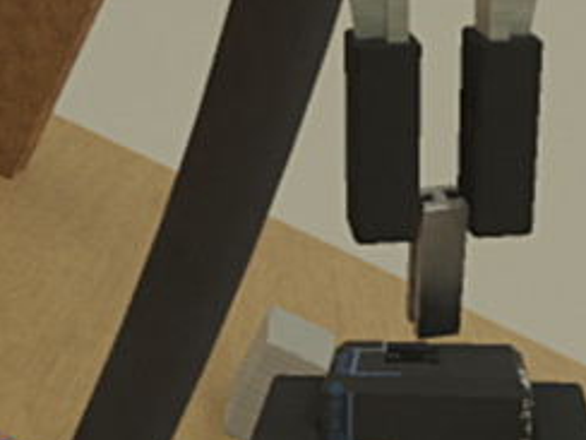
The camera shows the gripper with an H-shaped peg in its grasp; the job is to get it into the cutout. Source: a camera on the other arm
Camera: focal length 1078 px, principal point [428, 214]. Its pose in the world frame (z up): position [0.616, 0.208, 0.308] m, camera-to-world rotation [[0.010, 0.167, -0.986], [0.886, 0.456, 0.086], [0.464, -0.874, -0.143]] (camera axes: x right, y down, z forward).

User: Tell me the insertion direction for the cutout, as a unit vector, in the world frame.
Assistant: [0.00, 0.44, -0.90]

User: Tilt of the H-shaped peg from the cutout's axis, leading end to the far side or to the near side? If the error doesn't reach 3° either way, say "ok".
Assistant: far side

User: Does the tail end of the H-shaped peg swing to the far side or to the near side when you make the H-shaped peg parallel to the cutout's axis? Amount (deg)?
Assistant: far side, 19°

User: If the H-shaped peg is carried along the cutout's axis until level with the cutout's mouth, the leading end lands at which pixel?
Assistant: [432, 335]

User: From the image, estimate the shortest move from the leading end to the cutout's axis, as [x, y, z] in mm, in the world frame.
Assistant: [11.3, -3.2, -1.6]

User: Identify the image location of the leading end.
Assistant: [432, 327]

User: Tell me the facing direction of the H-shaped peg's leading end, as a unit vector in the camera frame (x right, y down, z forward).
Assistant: [-0.04, 0.87, 0.48]

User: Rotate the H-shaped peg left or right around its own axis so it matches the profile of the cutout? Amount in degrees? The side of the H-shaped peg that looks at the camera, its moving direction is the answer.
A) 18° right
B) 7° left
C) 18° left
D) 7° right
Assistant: C

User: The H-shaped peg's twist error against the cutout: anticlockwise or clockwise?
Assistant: The twist error is anticlockwise.

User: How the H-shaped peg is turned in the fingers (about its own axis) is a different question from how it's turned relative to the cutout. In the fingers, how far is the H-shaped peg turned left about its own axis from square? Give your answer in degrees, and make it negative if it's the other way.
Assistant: -6

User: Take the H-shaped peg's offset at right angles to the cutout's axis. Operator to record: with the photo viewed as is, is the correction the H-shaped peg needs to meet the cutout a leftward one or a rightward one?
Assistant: Leftward

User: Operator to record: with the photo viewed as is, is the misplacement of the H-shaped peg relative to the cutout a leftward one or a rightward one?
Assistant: Rightward

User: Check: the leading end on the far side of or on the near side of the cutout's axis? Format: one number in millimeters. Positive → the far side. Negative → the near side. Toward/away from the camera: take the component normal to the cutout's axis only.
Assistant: 11.4

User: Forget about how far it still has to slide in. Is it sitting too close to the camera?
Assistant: No

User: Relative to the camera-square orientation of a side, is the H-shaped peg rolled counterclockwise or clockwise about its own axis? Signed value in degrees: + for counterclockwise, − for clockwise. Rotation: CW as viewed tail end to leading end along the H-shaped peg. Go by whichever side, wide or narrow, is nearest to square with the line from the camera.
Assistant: 18

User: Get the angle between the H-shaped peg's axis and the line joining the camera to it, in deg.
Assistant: 55°

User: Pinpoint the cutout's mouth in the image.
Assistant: [411, 354]

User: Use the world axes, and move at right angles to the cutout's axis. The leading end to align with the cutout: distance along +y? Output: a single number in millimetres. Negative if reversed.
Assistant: -3.2
